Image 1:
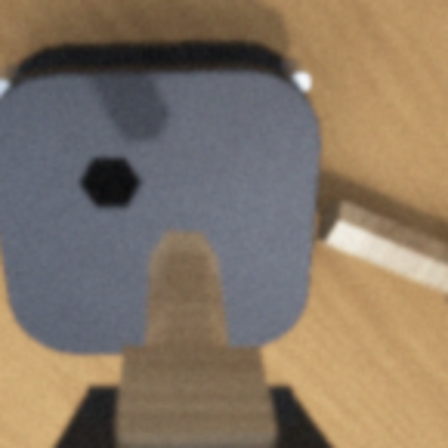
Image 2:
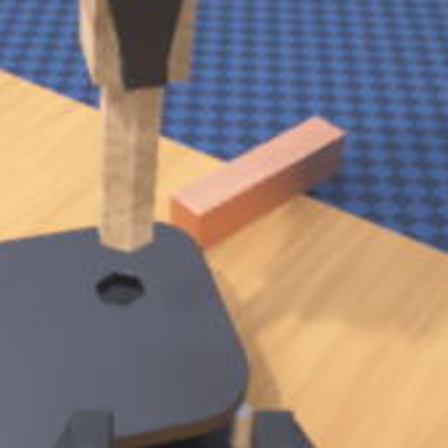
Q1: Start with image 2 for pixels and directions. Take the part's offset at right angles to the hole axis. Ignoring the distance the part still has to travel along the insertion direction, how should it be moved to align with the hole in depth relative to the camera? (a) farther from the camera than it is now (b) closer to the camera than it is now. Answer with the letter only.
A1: a

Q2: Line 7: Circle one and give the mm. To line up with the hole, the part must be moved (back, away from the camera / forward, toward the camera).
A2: Back, away from the camera, 17.7 mm

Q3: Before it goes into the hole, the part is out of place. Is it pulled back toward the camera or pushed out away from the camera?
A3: Pulled back

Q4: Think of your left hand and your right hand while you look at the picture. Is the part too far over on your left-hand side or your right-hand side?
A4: It's too far over on the right-hand side.

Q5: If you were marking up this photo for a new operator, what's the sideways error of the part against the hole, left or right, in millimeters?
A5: Right, 2.0 mm

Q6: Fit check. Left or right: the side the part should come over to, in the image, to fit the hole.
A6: Left

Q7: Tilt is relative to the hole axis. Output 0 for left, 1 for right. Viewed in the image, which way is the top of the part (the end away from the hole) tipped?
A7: 1

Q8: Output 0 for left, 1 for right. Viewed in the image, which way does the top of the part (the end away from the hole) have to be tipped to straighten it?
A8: 0
